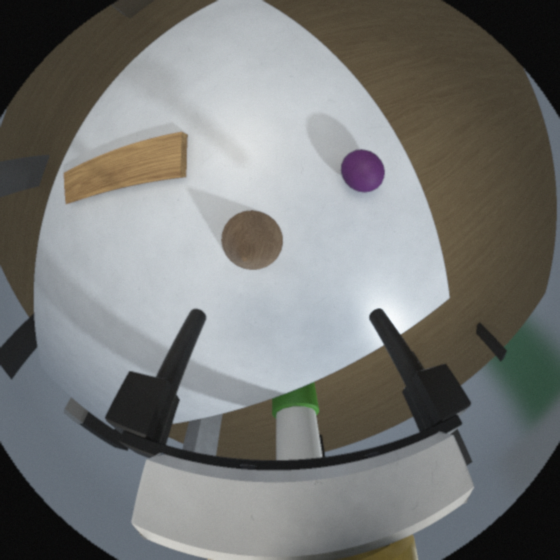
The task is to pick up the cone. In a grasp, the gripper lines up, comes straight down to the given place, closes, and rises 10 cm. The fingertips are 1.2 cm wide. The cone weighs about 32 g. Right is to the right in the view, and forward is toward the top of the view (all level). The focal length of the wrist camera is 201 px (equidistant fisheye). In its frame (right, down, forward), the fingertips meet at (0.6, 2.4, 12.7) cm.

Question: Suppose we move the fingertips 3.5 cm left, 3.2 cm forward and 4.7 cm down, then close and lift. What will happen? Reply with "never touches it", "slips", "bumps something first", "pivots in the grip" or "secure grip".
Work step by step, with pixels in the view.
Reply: Open fingertips: (179, 249) and (312, 247)
Their height above the table: 4.2 cm
Way in: clear.
The fingers overlap it by 0.8 cm from their tips.
They meet a corner or a slope.
That's too steep for friction to hold.
Answer: slips

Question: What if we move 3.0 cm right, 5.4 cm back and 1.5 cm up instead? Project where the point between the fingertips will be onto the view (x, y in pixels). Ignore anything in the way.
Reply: (327, 381)

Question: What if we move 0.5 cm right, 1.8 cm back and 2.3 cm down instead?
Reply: (293, 317)

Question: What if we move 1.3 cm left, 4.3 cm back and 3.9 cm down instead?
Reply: (272, 327)

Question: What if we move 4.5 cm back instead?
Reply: (288, 361)
